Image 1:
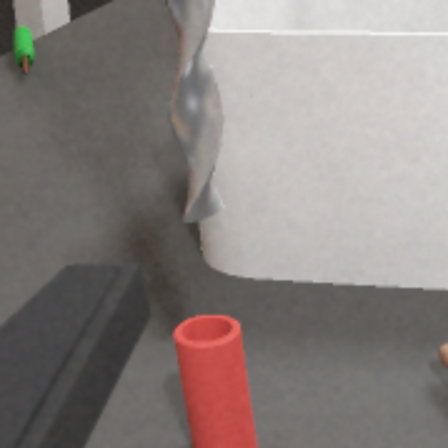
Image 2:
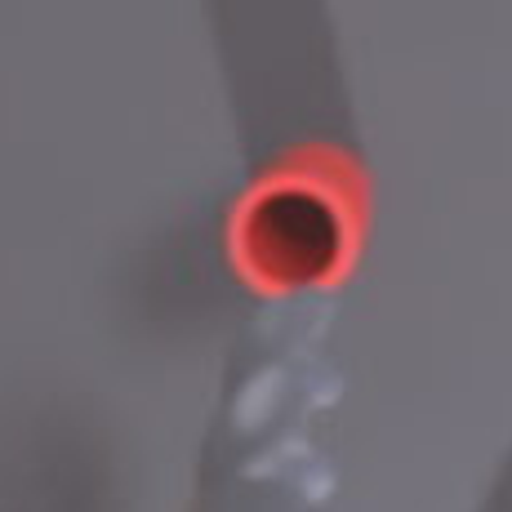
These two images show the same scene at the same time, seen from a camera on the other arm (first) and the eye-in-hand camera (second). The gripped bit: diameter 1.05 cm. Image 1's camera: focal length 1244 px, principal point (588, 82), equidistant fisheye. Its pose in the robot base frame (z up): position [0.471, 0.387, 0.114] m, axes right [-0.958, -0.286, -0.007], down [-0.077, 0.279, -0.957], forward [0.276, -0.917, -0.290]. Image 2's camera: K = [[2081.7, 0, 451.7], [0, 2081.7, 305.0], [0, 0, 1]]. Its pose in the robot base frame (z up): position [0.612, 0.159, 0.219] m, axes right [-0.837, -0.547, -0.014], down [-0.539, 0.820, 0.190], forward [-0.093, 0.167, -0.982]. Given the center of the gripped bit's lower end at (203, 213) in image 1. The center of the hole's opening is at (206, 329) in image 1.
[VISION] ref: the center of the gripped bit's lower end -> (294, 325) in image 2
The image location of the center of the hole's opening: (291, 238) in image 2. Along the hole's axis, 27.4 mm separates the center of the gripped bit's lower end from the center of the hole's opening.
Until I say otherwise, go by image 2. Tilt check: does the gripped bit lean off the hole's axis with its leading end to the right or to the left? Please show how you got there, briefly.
Leading end at (294, 325)
50 mm back along its center line: (262, 493)
If it were straight, that would be at (233, 463)
The difference has a component of 28.2 px to the right
At about 13.76 px/mm, that's 28.2 / 13.76 = 2.0 mm
Its tail end leans asin(2.0 / 50) = 2° that way, so its leading end points to the left
Answer: Left

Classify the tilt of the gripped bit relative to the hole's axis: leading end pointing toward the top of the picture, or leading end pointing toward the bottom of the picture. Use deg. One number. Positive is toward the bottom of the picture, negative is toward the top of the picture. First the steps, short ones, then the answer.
Leading end at (294, 325)
50 mm back along its center line: (262, 493)
If it were straight, that would be at (233, 463)
The difference has a component of 30.3 px toward the bottom of the picture
At about 13.31 px/mm, that's 30.3 / 13.31 = 2.3 mm
Its tail end leans asin(2.3 / 50) = 3° that way, so its leading end points toward the top of the picture
Answer: -3

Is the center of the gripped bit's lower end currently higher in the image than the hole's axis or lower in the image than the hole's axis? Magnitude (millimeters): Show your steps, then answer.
Leading end at (294, 325), hole at (291, 238)
Gap along the axis ≈ 27.4 mm
Pushed straight in, it lands at (316, 275)
Its miss has a component of 37.4 px toward the bottom of the picture
Scale that way ≈ 9.07 px/mm
Offset = 37.4 / 9.07 = 4.1 mm
Answer: 4.1 mm lower
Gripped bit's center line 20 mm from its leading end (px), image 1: (196, 116)
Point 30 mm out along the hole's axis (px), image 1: (188, 194)
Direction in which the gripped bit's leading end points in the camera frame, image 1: [-0.05, 0.95, 0.32]
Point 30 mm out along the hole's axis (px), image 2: (263, 288)
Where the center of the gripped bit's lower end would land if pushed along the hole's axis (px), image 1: (219, 337)
